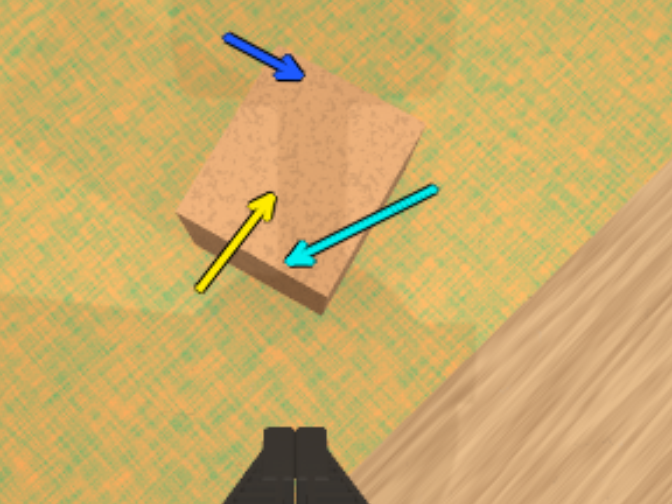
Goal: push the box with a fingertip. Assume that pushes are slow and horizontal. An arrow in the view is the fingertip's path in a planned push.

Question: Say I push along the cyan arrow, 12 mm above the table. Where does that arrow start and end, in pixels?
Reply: From (433, 189) to (290, 261)

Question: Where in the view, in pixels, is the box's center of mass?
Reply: (301, 189)

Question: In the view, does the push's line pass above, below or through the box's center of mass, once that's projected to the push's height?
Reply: Below it

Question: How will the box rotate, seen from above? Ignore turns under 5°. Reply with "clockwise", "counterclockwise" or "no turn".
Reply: clockwise
